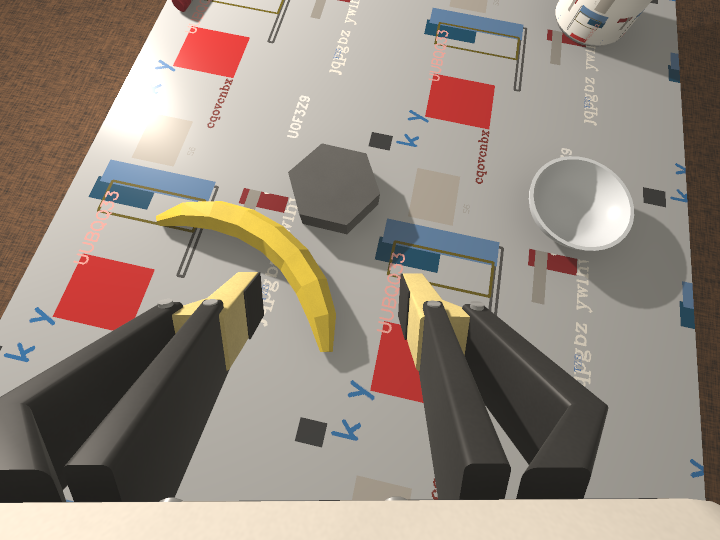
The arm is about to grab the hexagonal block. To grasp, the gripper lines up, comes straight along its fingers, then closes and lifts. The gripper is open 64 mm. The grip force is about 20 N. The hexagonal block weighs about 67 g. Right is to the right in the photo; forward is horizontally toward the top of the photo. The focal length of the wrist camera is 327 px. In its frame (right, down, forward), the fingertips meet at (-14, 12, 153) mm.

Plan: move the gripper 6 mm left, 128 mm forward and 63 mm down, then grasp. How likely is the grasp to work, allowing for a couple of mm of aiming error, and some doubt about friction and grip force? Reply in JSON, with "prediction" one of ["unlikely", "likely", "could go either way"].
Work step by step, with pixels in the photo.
Open fingertips: (290, 144) and (374, 145)
Their height above the table: 41 mm
Way in: clear.
Between the pads: nothing. They close 19 mm short of it.
Answer: {"prediction": "unlikely"}

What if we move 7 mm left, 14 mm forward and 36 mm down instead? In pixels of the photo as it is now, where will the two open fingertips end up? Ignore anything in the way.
(267, 283) and (377, 284)

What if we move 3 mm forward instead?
(262, 287) and (398, 288)

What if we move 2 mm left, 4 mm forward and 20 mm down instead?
(269, 293) and (389, 294)

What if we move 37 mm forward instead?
(268, 221) and (396, 223)

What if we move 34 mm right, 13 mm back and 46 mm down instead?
(338, 331) and (445, 332)

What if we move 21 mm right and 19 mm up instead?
(301, 285) and (455, 286)

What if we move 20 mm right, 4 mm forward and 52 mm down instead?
(316, 305) and (418, 305)

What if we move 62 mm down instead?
(287, 313) and (386, 313)
